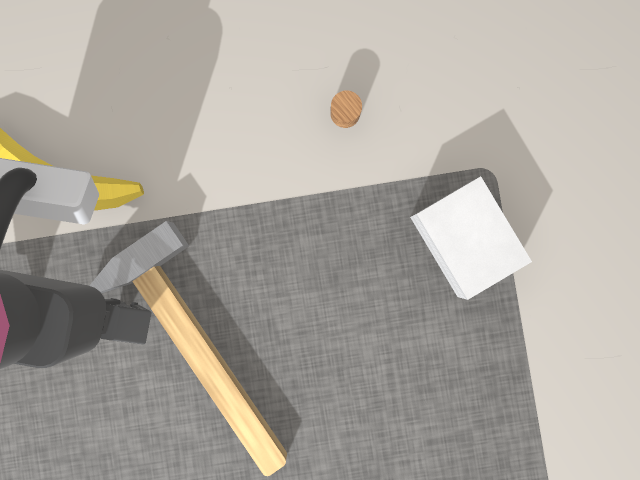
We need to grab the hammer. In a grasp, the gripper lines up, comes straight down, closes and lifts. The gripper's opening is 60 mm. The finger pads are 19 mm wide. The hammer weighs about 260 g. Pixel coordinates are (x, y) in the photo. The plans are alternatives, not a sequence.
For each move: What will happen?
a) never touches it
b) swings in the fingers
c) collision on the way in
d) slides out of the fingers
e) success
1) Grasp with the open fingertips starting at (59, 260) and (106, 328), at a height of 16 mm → e
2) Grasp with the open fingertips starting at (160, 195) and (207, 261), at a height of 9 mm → e
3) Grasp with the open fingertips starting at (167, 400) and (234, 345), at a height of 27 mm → a
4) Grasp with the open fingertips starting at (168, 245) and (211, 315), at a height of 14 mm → c
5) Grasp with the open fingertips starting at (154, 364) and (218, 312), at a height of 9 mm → e
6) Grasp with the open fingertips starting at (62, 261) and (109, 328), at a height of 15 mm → e
